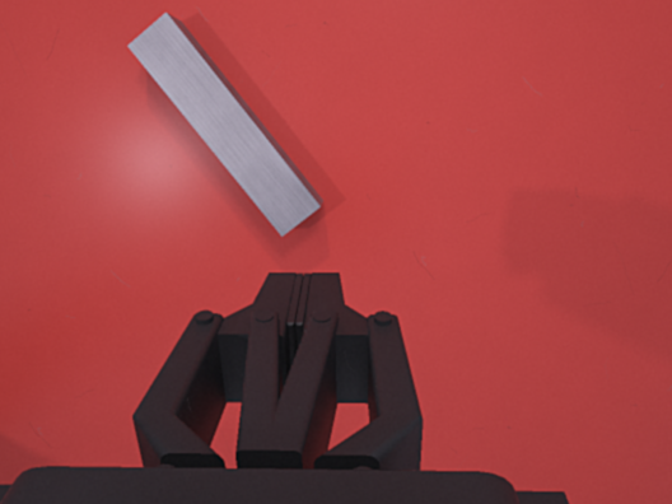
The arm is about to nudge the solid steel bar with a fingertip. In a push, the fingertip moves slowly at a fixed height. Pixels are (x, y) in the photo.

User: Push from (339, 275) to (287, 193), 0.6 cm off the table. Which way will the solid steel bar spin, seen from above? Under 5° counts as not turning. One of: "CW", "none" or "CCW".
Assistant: none
